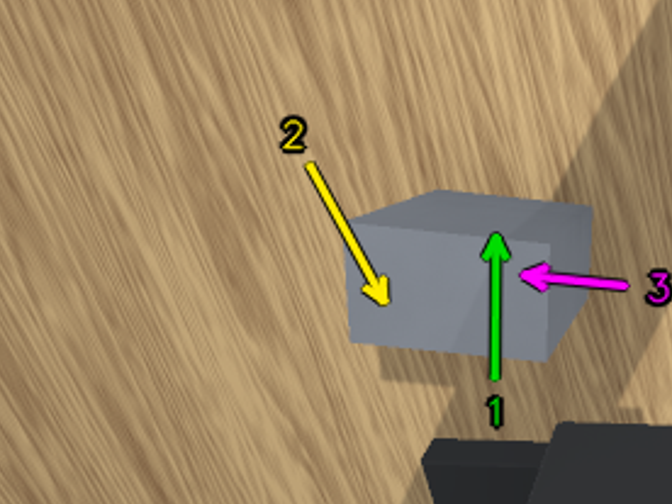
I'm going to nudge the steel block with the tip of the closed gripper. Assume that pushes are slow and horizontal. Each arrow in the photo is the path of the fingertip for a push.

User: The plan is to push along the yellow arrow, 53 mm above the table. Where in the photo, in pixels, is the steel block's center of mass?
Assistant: [485, 266]

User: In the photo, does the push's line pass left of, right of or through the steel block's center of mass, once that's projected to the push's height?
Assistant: Left of it

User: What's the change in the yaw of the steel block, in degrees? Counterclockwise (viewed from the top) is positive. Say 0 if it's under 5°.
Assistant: 16
